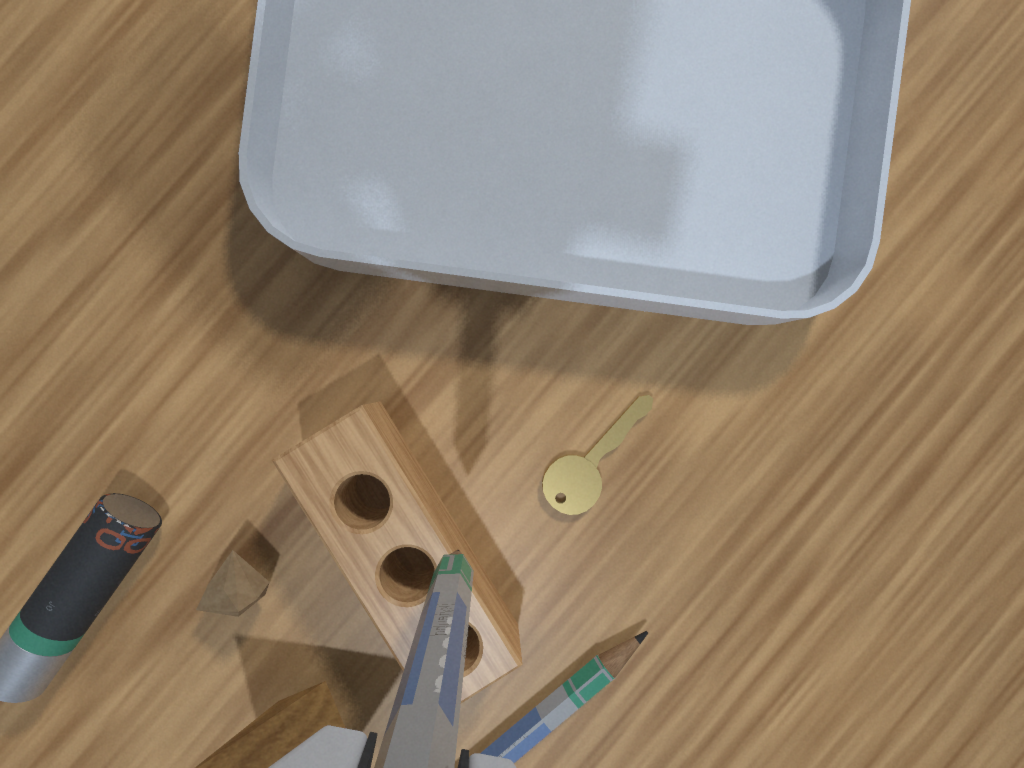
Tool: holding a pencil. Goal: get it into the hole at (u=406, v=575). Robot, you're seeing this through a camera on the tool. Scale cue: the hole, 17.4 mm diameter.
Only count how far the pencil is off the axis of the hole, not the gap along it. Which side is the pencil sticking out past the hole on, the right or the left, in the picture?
right

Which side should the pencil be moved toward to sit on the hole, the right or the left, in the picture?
left

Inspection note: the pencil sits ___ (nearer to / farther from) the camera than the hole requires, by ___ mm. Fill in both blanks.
Nearer to, 13 mm

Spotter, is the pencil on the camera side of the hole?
Yes
